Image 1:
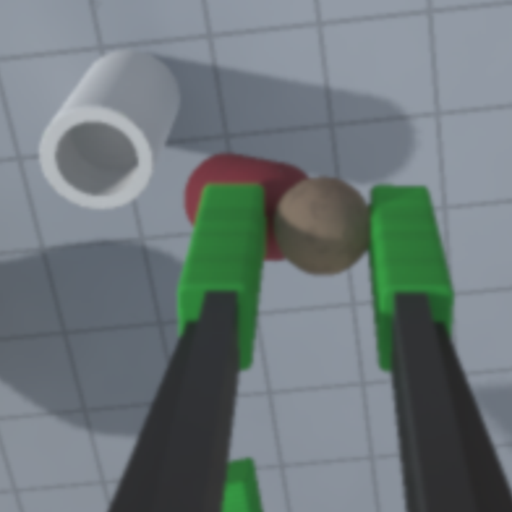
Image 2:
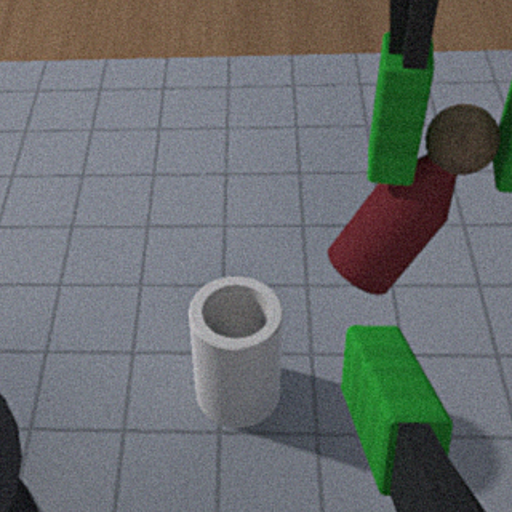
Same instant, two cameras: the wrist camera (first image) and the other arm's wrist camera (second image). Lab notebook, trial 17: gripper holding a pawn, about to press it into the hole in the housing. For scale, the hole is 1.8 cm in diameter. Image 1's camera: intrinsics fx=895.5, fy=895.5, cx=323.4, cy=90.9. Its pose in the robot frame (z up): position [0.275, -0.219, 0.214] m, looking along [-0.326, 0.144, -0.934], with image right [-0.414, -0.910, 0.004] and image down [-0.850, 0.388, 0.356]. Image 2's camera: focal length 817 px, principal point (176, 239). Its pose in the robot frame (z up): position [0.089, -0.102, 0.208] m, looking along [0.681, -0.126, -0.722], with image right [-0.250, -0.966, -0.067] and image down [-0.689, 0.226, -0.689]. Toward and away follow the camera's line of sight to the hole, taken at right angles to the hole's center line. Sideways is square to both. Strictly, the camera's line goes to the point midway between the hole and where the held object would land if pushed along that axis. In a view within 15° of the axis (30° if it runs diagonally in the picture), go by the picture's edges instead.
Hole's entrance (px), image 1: (96, 159)
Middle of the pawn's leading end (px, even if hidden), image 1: (224, 196)
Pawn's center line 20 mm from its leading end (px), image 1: (268, 209)
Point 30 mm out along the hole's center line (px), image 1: (59, 228)
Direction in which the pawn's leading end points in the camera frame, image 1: [-0.49, -0.02, 0.87]
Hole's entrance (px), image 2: (235, 310)
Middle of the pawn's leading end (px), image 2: (356, 271)
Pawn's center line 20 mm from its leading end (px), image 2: (407, 208)
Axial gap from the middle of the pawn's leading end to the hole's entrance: 19 mm
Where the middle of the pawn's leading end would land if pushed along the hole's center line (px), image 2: (349, 319)
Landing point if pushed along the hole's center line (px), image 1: (233, 155)
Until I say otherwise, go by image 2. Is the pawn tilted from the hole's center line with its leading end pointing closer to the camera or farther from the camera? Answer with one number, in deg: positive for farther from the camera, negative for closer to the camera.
-18.9
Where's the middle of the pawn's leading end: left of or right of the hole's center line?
Right
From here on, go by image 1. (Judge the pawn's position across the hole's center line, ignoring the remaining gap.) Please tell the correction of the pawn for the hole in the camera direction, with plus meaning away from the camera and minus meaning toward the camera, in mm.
+12 mm
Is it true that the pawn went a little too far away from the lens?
No
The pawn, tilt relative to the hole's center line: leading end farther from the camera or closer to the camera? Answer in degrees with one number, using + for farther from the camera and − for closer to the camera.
29.2
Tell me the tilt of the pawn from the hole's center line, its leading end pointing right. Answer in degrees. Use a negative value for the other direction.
-19.8
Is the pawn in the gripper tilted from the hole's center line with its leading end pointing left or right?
Left
